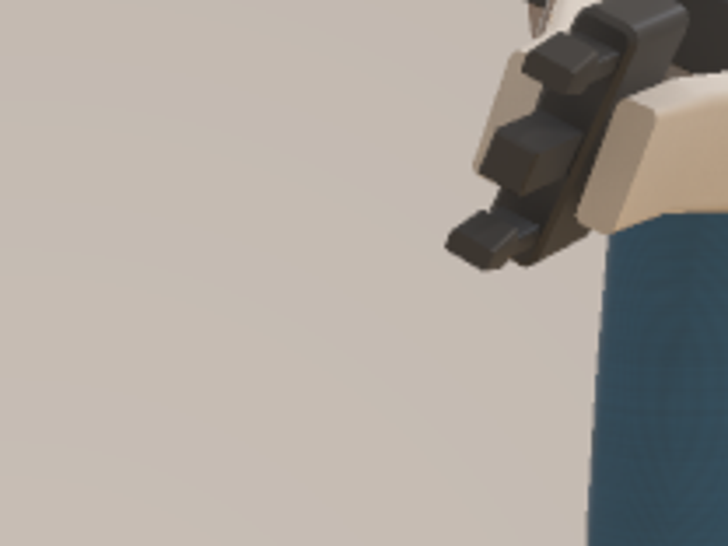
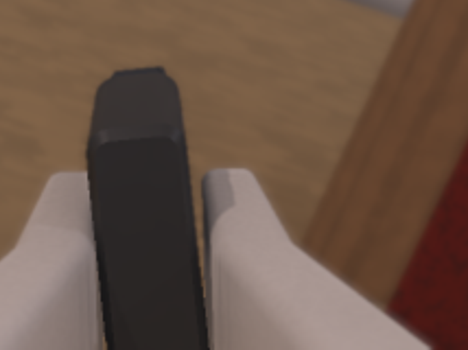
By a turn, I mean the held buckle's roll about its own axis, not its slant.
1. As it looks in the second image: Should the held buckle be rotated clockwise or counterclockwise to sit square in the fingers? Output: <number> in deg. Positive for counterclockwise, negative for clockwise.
-5

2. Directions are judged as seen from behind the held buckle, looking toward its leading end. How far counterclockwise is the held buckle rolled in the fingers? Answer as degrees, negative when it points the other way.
5

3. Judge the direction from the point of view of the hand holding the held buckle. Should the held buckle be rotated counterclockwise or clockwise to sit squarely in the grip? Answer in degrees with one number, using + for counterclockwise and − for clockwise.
-5
